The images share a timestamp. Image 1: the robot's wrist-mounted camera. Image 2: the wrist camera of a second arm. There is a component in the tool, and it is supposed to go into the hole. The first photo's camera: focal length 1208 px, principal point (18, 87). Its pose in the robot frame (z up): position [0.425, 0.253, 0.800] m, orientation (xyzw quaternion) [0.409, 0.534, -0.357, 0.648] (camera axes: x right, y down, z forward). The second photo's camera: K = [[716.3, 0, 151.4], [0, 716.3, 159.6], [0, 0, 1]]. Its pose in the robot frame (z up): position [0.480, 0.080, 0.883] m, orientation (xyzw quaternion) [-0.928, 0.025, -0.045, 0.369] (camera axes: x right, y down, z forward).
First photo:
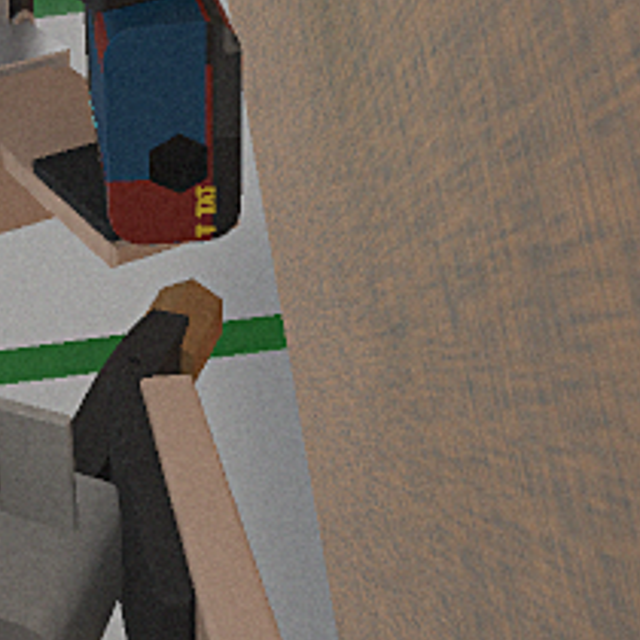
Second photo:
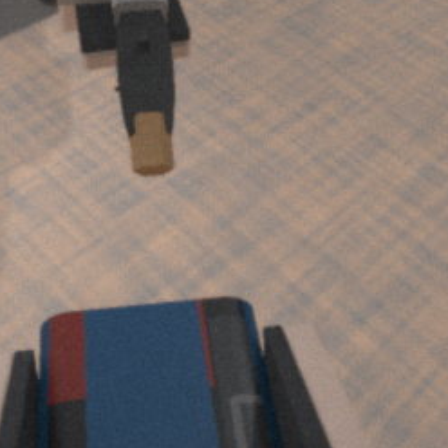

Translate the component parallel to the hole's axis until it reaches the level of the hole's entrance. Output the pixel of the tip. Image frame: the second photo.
(171, 325)
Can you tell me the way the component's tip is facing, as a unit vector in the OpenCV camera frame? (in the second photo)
[0.08, 0.94, -0.32]
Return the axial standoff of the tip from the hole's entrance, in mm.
29.1
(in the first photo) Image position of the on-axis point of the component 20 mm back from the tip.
(114, 444)
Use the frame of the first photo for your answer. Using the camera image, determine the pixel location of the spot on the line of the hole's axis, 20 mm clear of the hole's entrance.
(206, 255)
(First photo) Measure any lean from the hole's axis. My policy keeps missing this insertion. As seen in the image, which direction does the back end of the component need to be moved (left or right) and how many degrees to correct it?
Right, 26 degrees
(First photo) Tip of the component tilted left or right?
Right
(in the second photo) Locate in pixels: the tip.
(153, 170)
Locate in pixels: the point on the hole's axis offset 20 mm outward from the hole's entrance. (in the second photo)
(160, 223)
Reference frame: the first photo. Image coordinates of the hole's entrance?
(179, 164)
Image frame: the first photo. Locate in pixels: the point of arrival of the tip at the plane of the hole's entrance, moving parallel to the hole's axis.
(156, 164)
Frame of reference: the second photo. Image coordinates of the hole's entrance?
(173, 336)
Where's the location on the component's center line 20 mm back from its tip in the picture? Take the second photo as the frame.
(144, 59)
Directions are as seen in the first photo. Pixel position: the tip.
(193, 307)
